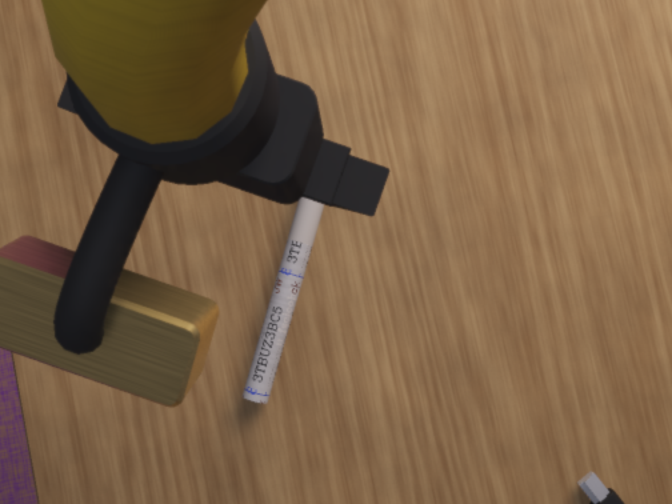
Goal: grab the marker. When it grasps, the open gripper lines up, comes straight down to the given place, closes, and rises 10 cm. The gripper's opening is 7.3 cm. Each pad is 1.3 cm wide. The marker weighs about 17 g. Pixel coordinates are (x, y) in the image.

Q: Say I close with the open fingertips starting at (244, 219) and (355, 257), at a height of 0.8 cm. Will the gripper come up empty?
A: No.
